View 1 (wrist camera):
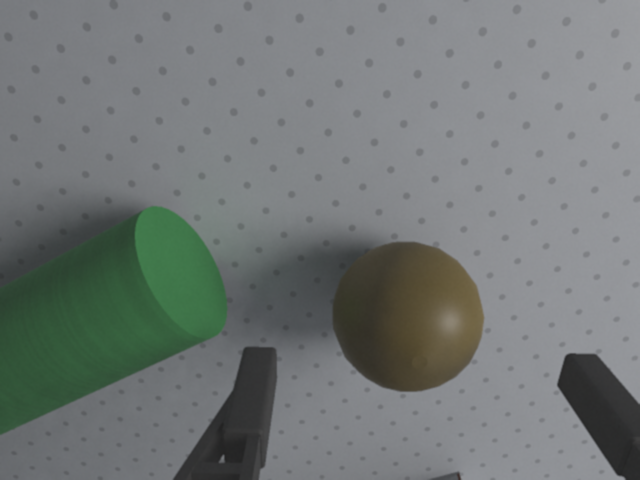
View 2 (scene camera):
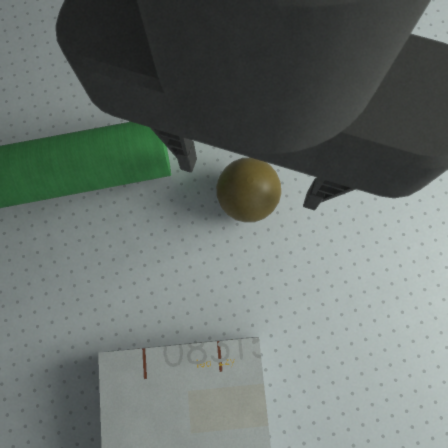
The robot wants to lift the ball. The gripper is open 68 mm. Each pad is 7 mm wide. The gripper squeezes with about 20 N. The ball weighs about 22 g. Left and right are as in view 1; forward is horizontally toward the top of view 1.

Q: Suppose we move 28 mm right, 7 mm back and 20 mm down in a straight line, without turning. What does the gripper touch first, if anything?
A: The ball
